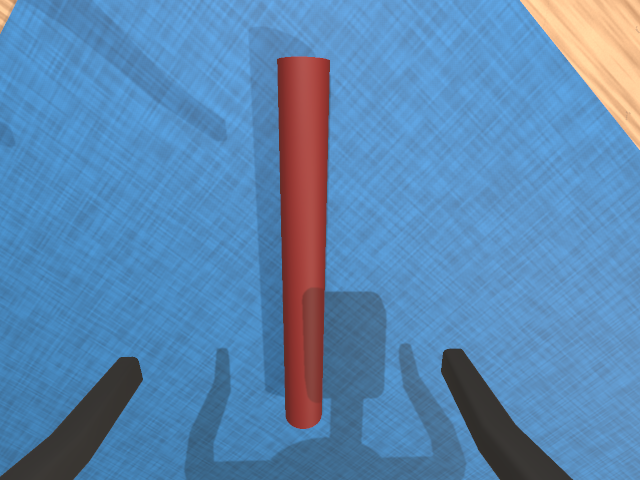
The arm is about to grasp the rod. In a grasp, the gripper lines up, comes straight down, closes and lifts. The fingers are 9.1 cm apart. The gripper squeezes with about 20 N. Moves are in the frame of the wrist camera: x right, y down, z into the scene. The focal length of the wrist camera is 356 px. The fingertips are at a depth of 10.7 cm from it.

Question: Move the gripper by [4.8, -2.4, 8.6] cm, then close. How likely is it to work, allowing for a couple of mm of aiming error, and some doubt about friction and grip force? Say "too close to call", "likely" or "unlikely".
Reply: unlikely

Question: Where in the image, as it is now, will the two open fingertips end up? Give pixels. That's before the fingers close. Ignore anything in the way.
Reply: [308, 267] and [475, 263]

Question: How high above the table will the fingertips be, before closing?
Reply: 1.2 cm
